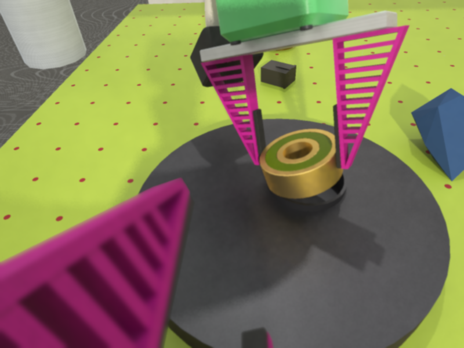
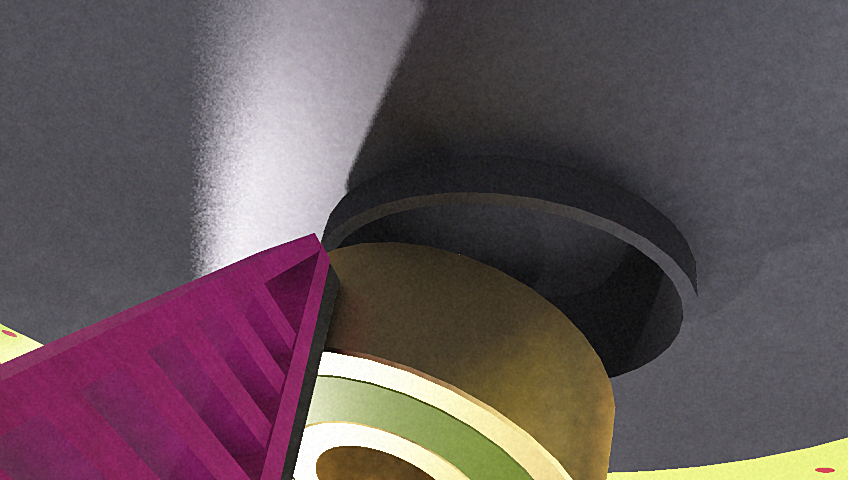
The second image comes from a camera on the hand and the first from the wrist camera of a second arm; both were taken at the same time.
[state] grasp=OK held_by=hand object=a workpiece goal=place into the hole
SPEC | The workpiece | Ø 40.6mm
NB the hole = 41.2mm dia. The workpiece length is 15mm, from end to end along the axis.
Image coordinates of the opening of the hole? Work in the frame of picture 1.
(306, 176)
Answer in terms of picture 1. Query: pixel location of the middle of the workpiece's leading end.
(303, 172)
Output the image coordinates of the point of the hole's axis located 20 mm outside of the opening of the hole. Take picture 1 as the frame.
(310, 148)
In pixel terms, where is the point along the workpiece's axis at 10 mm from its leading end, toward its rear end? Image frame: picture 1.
(299, 157)
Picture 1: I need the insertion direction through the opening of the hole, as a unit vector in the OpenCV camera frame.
[0.05, 0.74, 0.67]
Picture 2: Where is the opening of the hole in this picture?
(495, 314)
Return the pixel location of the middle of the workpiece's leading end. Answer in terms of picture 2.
(433, 382)
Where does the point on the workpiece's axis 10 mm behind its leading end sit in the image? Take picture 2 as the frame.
(402, 455)
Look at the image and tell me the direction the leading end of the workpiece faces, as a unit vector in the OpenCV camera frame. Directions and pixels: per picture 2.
[0.33, -0.59, 0.74]
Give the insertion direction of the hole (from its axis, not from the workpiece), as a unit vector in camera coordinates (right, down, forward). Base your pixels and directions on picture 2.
[0.17, -0.81, 0.57]
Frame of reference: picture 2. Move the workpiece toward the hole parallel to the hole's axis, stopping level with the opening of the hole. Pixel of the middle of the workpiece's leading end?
(444, 319)
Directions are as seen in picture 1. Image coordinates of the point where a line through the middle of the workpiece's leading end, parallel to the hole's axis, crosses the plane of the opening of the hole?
(302, 184)
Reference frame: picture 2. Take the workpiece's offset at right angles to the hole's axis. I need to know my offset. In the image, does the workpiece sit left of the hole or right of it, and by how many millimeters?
Left of it, 6.0 mm
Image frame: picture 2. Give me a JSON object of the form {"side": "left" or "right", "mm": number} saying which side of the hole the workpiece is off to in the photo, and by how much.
{"side": "left", "mm": 6.0}
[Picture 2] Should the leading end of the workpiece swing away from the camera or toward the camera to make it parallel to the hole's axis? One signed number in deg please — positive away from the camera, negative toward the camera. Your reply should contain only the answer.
-16
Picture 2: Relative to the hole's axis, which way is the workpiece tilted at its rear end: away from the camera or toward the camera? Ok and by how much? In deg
Toward, 16°
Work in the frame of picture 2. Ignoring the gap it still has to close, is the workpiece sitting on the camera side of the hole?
No
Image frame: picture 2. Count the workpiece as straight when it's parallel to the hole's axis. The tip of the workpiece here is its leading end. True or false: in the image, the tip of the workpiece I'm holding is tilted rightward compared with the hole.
True
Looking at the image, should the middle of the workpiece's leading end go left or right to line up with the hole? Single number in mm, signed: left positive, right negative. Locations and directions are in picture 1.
-1.7
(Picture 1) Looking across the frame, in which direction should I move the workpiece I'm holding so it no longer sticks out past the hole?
To the right.
